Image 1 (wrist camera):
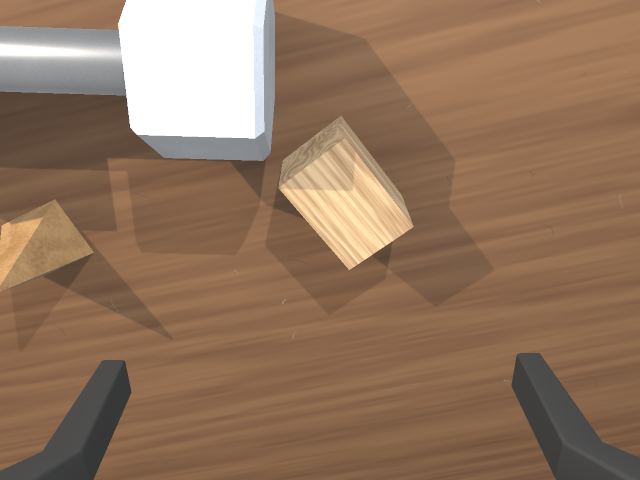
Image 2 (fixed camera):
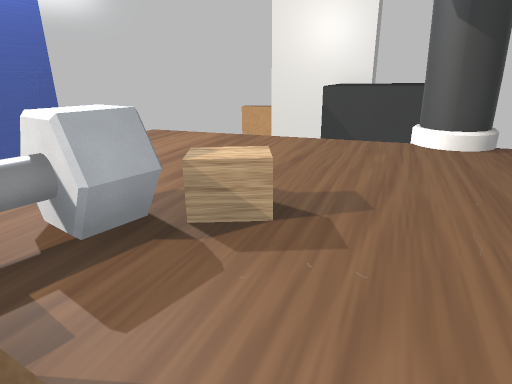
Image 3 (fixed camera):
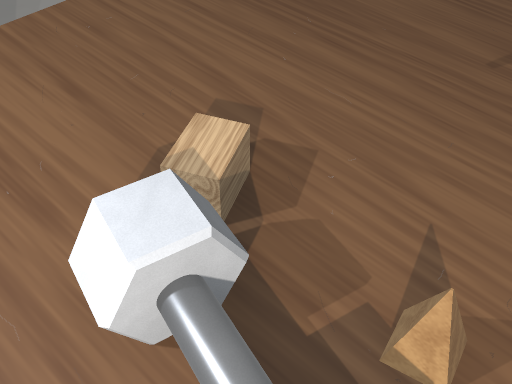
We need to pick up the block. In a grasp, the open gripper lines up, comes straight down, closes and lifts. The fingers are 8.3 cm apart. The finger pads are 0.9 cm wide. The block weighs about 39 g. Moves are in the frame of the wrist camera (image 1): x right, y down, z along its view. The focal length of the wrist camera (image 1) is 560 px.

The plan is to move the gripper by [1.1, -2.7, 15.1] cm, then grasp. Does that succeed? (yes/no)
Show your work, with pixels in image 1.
Open fingertips: [258, 244] and [429, 241]
Their height above the table: 1.3 cm
Way in: clear.
The fingers overlap it by 2.4 cm from their tips.
They meet a corner or a slope.
That's too steep for friction to hold.
Answer: no
